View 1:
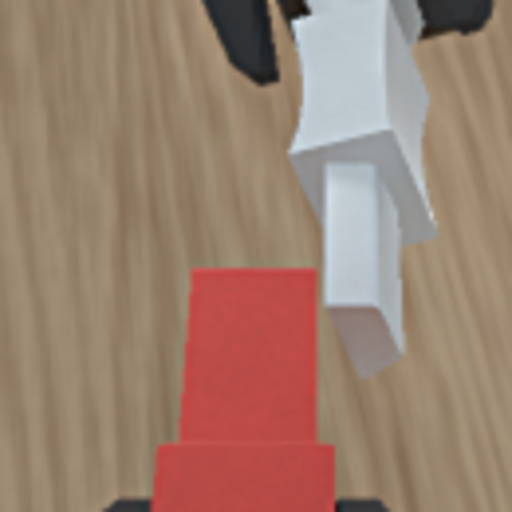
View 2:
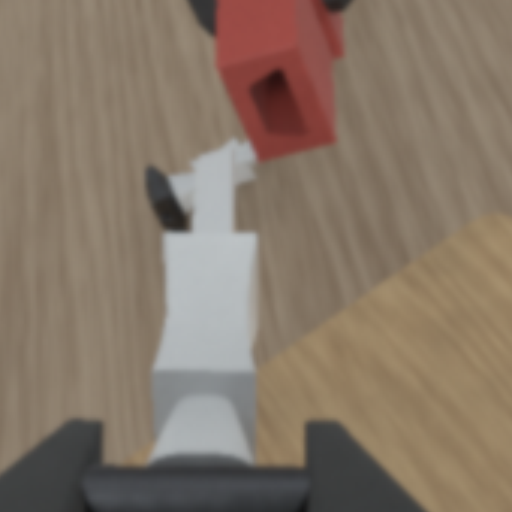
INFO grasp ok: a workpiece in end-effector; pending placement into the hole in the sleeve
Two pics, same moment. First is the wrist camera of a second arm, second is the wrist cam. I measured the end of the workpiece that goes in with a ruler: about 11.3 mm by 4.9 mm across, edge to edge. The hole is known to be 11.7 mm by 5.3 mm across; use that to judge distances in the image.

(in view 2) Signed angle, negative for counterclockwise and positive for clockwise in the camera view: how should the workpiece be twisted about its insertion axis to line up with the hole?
-19°

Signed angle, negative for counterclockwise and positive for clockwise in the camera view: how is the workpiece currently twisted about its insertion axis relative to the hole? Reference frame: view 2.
19°

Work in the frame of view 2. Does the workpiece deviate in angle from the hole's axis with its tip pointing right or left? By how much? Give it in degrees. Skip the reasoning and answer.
0°

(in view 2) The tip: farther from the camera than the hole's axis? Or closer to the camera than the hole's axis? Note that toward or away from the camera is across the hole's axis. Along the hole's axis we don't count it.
Farther

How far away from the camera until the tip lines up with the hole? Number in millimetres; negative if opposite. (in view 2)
-8.8
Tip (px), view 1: [367, 337]
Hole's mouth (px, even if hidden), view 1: [256, 332]
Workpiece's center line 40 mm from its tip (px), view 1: [361, 48]
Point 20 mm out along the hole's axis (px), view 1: [262, 170]
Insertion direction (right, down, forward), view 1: [0.01, 0.55, -0.84]
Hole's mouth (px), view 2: [276, 106]
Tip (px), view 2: [216, 179]
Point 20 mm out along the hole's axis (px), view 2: [276, 217]
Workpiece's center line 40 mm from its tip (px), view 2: [203, 440]
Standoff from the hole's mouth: 4.2 mm
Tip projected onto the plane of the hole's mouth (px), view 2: [217, 157]
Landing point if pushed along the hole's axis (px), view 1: [367, 374]

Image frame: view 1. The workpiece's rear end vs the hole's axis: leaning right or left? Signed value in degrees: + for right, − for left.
0

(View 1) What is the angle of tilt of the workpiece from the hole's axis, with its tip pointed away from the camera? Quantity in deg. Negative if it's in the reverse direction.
0
